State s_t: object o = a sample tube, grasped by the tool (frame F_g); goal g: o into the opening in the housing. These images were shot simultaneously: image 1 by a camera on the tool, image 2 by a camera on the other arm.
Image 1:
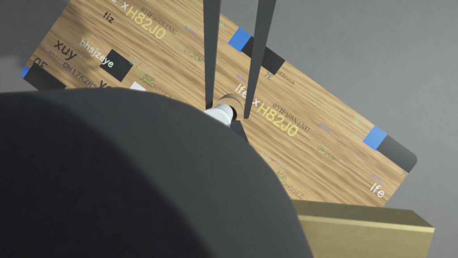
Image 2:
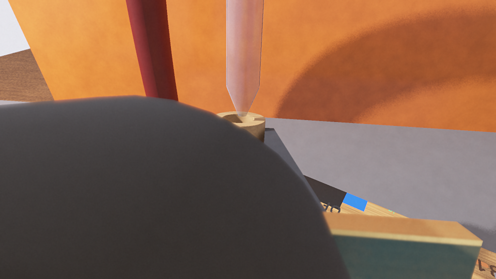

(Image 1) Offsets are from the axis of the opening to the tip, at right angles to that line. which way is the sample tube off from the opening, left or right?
left
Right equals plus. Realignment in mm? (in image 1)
2.5 mm
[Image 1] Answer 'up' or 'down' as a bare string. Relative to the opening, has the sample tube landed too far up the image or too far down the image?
up
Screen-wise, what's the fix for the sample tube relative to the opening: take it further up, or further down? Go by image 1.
Take it further down on the screen.
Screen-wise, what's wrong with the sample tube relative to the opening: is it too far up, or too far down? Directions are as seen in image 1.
It's too far up on the screen.
